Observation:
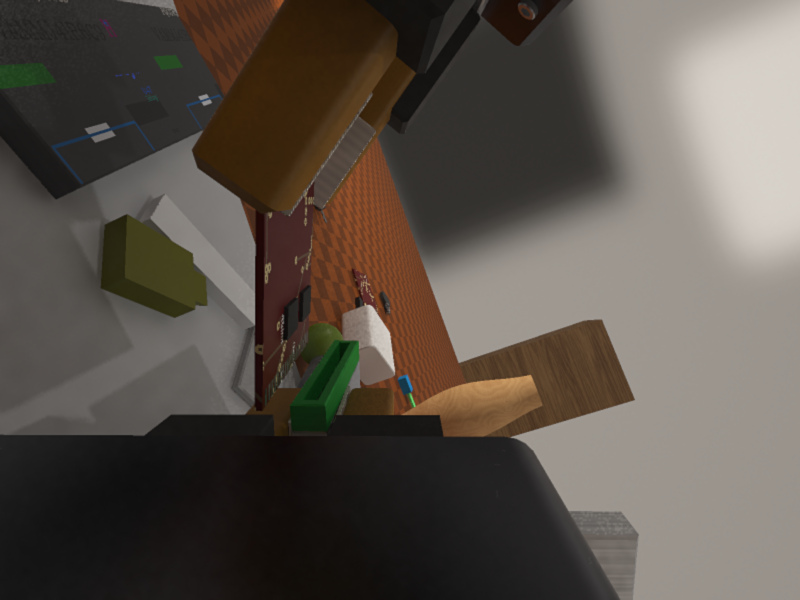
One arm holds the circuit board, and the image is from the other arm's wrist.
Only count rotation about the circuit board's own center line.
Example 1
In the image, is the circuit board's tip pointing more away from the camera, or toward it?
away
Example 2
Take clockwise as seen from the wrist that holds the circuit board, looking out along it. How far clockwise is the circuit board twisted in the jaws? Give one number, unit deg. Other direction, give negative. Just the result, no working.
+3
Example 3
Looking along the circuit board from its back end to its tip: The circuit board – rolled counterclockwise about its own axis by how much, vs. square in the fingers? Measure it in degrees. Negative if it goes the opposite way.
-3
